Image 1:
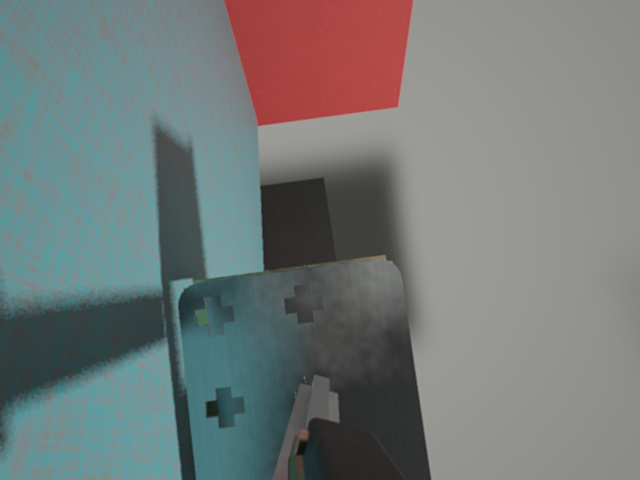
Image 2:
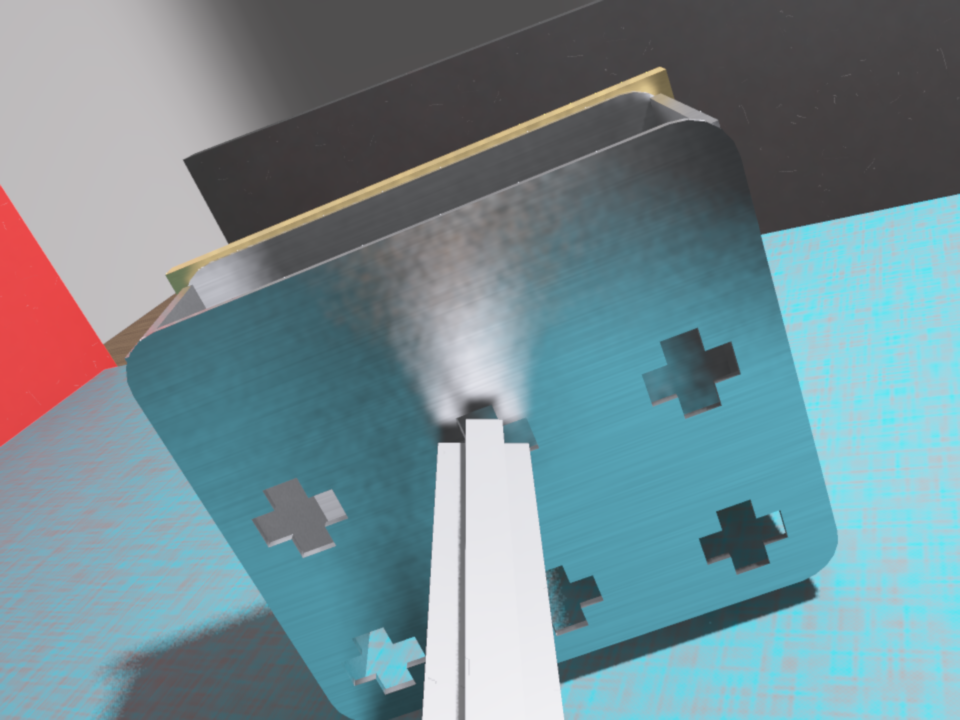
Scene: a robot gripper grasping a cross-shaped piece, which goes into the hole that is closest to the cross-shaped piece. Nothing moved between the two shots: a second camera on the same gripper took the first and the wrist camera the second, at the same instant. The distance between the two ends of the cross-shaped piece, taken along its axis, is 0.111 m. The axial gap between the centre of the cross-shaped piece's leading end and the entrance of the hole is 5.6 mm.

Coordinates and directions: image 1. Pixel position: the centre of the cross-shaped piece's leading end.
[317, 396]

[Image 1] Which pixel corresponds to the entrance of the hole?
[315, 395]

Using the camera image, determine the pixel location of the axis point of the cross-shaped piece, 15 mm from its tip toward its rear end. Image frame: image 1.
[315, 405]

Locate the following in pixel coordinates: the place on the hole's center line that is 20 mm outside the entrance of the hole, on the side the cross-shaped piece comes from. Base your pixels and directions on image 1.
[314, 410]

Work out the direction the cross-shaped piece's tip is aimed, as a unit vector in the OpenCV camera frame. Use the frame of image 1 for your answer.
[0.03, 0.11, 0.99]

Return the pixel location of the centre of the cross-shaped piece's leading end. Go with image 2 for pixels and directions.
[483, 458]

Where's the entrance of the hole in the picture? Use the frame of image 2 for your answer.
[490, 448]

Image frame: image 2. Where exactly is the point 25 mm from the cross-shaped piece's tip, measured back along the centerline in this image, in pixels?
[485, 525]

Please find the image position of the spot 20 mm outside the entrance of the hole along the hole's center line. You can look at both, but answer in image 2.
[496, 495]

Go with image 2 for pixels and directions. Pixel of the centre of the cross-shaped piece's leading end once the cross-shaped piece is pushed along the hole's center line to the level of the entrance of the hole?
[482, 446]

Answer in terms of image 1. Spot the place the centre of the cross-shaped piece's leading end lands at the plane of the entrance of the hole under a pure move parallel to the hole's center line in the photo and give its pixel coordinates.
[317, 392]

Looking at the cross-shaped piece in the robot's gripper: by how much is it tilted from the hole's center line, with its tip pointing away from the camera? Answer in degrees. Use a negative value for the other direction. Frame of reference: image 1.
2.4

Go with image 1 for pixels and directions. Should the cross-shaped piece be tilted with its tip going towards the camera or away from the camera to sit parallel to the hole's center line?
Towards

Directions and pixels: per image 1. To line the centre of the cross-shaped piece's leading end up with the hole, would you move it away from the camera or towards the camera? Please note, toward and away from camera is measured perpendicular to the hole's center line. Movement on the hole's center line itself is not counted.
Away

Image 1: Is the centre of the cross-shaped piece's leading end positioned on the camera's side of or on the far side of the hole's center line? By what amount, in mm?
2 mm to the camera's side

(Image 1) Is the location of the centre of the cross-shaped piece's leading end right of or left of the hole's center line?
Right

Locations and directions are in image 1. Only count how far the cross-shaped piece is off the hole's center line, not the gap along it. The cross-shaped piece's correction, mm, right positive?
-1 mm

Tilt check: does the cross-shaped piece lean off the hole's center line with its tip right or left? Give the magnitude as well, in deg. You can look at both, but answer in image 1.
1.4 degrees right

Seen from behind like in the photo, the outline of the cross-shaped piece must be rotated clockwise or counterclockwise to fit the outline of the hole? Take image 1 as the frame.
counterclockwise
